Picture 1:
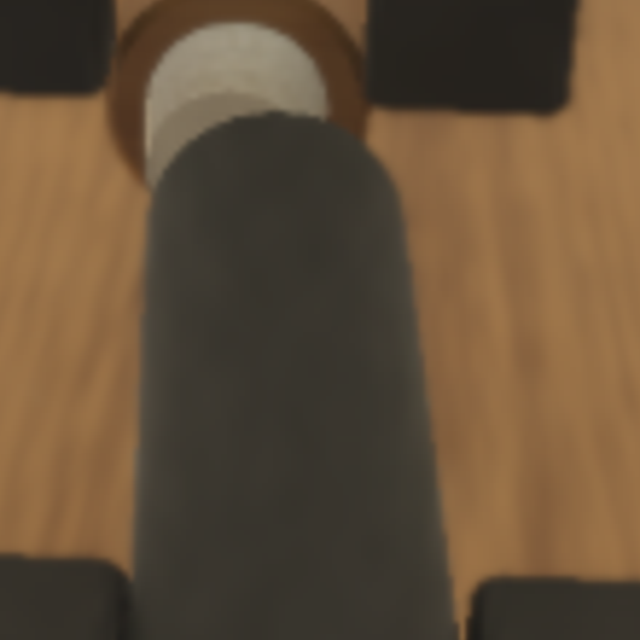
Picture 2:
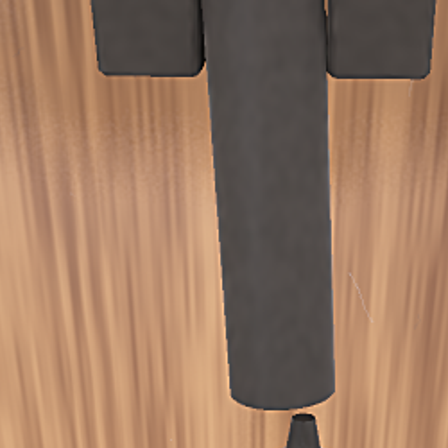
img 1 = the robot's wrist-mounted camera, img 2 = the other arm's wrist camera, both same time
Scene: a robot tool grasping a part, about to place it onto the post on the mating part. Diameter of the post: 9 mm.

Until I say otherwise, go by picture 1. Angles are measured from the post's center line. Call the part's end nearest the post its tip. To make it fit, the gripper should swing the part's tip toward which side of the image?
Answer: Right

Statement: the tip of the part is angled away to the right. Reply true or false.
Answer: false

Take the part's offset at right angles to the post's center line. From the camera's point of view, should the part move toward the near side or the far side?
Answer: Toward the far side.

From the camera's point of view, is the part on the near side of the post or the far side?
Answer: The near side.
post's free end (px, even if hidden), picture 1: (226, 216)
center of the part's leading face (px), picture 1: (275, 230)
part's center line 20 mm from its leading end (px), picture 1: (284, 447)
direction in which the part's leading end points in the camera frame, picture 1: [-0.01, -0.52, 0.85]
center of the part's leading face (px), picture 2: (282, 393)
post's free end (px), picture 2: (303, 417)
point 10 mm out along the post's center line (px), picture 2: (304, 331)
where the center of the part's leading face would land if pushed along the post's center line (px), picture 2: (282, 419)
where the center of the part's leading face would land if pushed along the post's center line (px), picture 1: (277, 200)

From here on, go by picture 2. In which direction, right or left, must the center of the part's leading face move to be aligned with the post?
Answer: right
